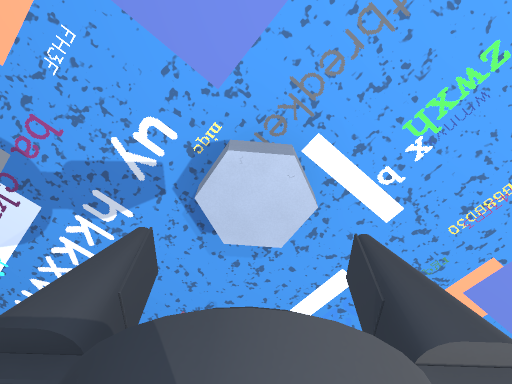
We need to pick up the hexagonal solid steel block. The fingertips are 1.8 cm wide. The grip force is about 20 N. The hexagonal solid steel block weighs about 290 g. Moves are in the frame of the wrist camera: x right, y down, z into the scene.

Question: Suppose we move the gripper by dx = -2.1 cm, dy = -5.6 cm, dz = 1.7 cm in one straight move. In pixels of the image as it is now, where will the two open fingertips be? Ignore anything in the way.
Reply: (110, 88) and (278, 93)

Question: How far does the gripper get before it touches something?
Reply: All the way

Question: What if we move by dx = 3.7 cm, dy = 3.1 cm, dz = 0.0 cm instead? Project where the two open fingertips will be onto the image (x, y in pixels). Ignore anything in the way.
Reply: (273, 349) and (467, 355)
